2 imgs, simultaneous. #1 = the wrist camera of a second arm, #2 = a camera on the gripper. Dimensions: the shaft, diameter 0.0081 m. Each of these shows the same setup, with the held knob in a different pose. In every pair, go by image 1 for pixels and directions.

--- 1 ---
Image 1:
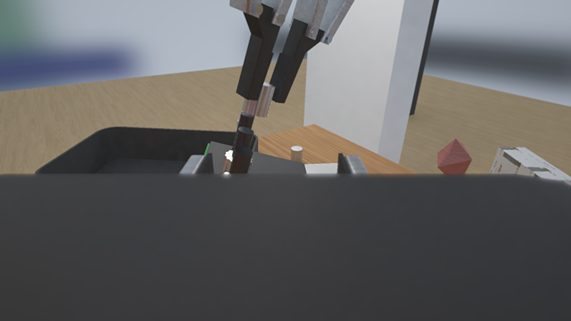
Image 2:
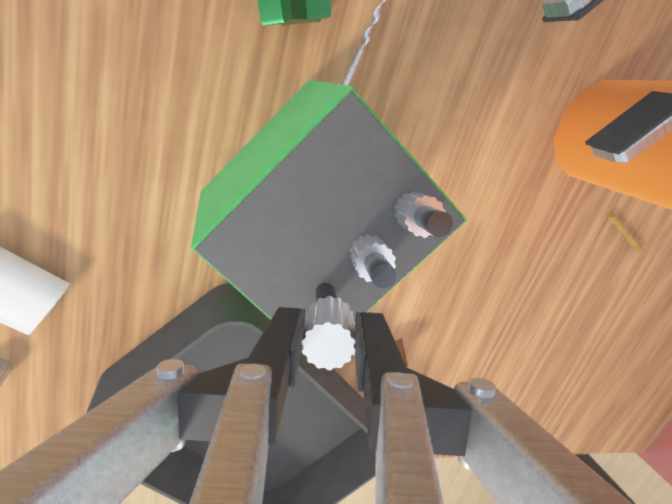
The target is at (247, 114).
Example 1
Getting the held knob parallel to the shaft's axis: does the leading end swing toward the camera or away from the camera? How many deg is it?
away, 6.4 degrees
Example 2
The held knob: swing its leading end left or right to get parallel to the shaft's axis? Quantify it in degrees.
left, 0.1 degrees
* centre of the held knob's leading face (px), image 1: (254, 112)
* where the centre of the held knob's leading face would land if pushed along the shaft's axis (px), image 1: (253, 117)
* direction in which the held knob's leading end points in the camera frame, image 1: [-0.29, 0.90, 0.32]
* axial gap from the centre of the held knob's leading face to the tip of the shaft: 0.3 cm

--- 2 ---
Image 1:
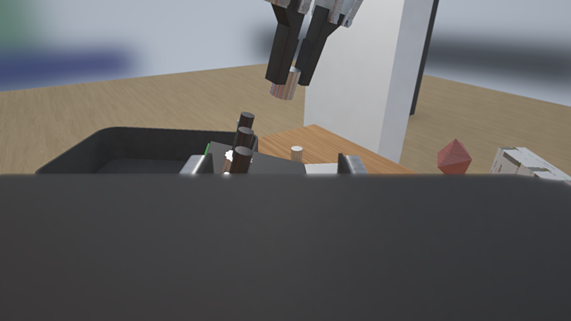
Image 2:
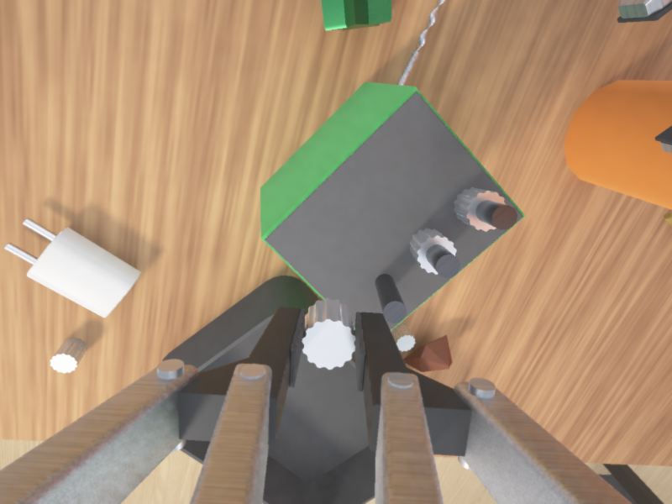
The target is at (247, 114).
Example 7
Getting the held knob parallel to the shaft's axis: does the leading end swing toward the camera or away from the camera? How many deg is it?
toward, 2.3 degrees
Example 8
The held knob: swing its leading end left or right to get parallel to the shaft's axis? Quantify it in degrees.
left, 0.9 degrees
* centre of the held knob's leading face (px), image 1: (281, 95)
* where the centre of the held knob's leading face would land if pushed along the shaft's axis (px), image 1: (275, 113)
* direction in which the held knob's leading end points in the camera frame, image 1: [-0.28, 0.84, 0.46]
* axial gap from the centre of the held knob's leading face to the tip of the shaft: 1.2 cm

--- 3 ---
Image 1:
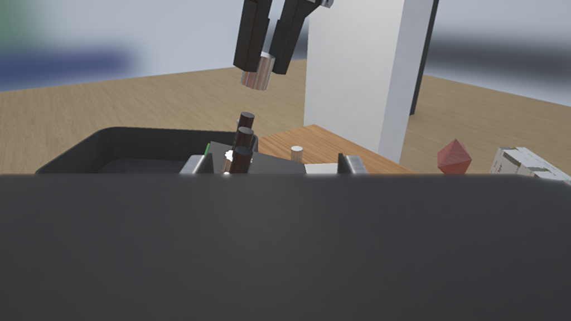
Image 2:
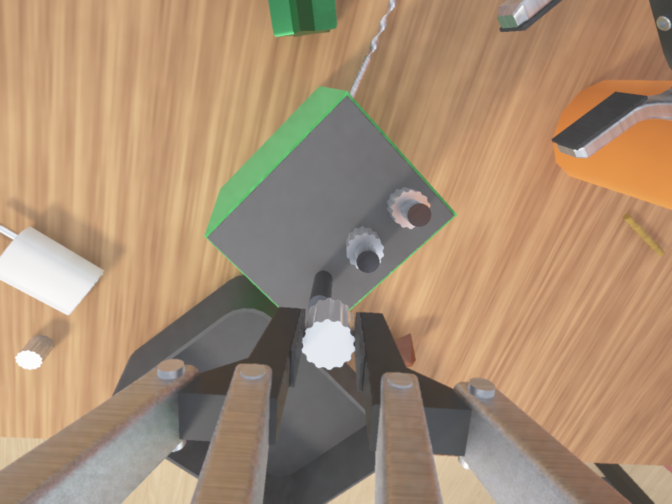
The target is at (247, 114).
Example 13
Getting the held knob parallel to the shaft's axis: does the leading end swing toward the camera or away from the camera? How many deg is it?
0.0 degrees
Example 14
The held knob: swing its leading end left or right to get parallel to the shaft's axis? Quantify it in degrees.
0.0 degrees
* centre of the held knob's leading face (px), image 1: (253, 85)
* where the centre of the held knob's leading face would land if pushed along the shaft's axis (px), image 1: (245, 116)
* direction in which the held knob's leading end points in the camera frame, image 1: [-0.29, 0.86, 0.43]
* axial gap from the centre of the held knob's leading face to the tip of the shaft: 1.8 cm
